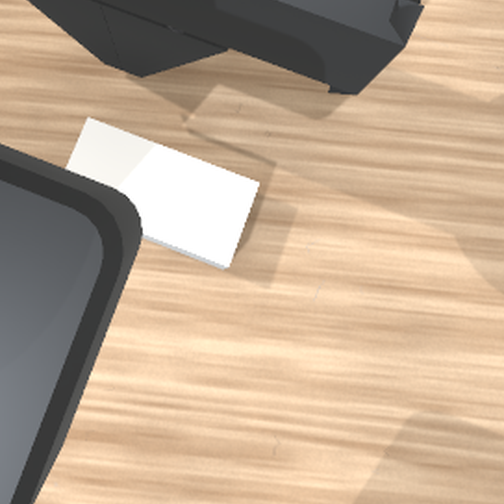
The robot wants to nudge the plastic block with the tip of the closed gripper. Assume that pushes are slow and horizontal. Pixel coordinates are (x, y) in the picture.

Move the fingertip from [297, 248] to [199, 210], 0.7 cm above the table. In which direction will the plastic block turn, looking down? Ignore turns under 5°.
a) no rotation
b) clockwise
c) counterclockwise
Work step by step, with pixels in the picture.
In the picture, it goes mostly left.
The center of mass is at [156, 194].
The push's line passes through the center of mass.
Pushing left, through the center of mass, slides it with almost no turn.
Answer: a
